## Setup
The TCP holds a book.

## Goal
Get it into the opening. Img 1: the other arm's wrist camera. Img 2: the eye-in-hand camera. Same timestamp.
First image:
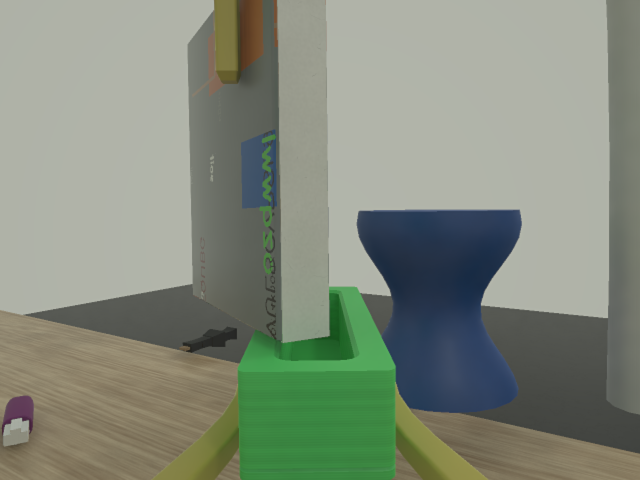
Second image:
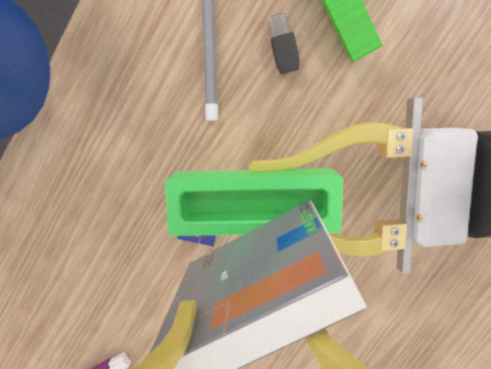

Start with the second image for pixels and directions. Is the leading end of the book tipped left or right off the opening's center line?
right
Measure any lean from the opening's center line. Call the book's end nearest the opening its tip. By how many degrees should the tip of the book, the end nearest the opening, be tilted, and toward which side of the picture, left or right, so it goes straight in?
2° to the left
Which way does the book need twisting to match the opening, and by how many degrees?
Clockwise, 28°
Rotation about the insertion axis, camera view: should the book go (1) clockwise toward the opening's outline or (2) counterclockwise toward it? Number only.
1
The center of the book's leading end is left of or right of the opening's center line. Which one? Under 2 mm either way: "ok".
ok
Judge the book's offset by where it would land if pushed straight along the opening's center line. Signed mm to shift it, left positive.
-1.2 mm
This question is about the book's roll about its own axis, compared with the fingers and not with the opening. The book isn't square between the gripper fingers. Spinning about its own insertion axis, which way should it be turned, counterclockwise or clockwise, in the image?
clockwise
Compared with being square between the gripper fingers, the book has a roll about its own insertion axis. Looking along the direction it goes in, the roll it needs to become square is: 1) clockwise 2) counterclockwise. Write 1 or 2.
1
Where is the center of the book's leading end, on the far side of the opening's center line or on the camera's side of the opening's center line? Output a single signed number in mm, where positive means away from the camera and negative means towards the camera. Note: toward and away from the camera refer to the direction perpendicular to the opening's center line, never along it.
21.0
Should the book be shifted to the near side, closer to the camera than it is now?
Yes
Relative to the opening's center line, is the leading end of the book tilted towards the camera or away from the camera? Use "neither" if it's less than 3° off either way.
neither
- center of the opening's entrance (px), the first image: [316, 315]
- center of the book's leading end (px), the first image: [247, 311]
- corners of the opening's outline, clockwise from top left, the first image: [293, 290], [338, 290], [356, 358], [277, 359]
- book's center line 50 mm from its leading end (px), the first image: [244, 145]
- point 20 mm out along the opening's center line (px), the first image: [315, 249]
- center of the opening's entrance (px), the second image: [254, 206]
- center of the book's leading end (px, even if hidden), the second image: [253, 242]
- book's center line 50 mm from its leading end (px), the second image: [251, 284]
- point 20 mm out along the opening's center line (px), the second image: [254, 216]
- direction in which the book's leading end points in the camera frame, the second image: [0.04, -0.21, 0.98]
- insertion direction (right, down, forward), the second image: [0.01, -0.20, 0.98]
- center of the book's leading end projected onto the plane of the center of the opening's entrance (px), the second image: [253, 242]
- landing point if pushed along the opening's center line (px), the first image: [247, 315]
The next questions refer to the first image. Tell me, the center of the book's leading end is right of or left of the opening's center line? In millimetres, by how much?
left, 20.9 mm
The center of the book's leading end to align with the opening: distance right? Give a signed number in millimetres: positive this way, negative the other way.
20.9
